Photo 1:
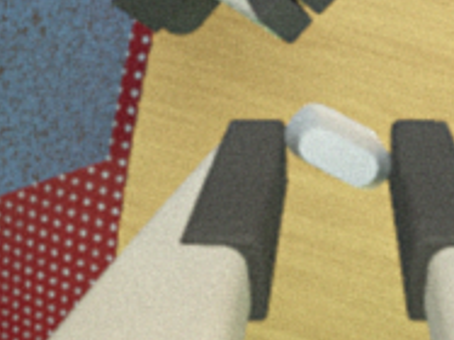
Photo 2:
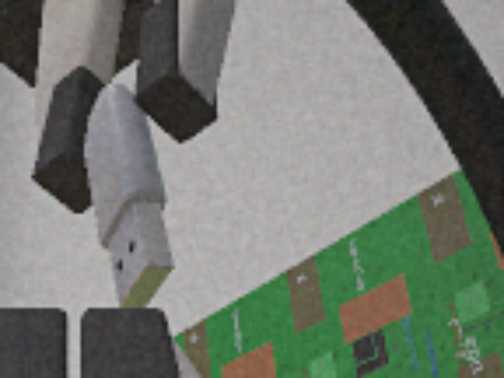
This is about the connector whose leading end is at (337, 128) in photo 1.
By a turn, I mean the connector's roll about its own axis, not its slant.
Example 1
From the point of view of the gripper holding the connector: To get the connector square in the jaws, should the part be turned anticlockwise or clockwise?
anticlockwise

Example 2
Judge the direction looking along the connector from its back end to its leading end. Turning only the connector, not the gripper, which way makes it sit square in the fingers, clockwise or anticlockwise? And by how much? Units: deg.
27° anticlockwise

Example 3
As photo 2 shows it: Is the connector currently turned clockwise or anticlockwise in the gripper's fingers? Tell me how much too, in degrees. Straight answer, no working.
27° anticlockwise

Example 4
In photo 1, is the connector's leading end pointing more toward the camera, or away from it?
away
